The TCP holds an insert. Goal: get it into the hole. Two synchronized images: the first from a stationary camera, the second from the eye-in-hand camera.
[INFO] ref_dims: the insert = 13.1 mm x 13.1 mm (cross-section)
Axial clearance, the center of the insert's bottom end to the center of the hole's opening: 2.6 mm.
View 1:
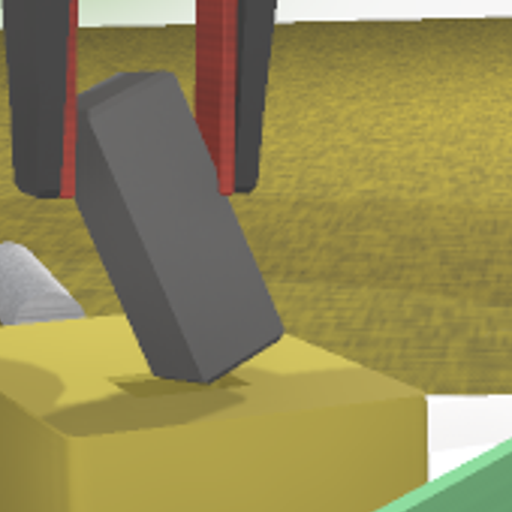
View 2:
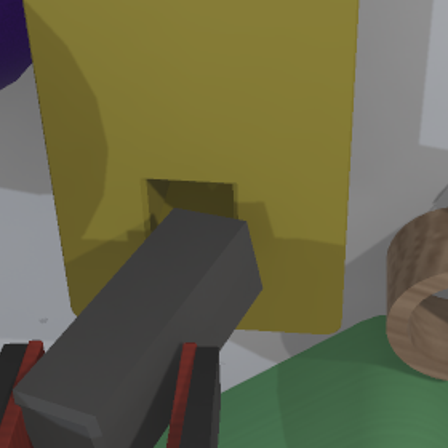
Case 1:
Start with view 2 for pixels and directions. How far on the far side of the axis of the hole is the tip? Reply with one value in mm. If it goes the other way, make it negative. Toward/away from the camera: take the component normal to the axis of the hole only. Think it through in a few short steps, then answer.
View 2: tip at (221, 244), hole at (190, 217)
View 1: tip at (221, 360), hole at (176, 381)
Let g be the gap along the axis, d the offset away from view 2's camera, and s the offset to the right in view 2
s ≈ 5.6 mm
In view 2 it looks 2.8 mm out along the axis: 0.7 g + 0.71 d - 0.02 s = 2.8
In view 1 it looks 2.4 mm out along the axis: 0.98 g - 0.19 d + 0.02 s = 2.4
Solving: g = 2.6 mm, d = 1.5 mm
Final answer: 1.5

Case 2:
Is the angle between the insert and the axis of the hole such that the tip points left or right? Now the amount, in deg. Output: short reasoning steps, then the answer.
Tip at (221, 244)
30 mm back along its center line: (101, 397)
If it were straight, that would be at (185, 417)
The difference has a component of 86.2 px left
At about 7.89 px/mm, that's 86.2 / 7.89 = 10.9 mm
Its tail end leans asin(10.9 / 30) = 21° that way, so its tip points right
Final answer: 21° right

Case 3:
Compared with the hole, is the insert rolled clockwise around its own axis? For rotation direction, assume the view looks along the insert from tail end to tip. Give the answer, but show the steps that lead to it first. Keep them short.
Across its tip, its midline runs from (191, 238) to (252, 250)
Matched to the hole, that would run from (190, 232) to (253, 255)
So it's rolled about 12° counterclockwise
Final answer: no

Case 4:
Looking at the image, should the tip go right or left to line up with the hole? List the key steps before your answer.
Tip at (221, 244), hole at (190, 217)
Gap along the axis ≈ 2.6 mm
Pushed straight in, it lands at (224, 231)
Its miss has a component of 36.2 px right
Scale that way ≈ 6.41 px/mm
Offset = 36.2 / 6.41 = 5.6 mm
Final answer: left

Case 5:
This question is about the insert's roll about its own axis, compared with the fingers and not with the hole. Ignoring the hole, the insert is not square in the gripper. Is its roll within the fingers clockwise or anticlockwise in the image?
Anticlockwise

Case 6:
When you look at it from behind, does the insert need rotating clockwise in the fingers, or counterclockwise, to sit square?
clockwise
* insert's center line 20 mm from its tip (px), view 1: (159, 219)
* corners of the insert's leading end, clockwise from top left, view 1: (164, 378), (233, 336), (278, 341), (209, 384)
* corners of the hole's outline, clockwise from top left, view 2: (145, 182), (232, 187), (234, 250), (150, 246)
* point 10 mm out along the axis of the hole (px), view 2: (178, 265)
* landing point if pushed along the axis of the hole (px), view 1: (222, 380)

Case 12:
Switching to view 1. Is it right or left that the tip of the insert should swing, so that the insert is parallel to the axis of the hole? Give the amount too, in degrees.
21° left

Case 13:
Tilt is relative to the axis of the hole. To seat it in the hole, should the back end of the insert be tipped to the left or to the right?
right
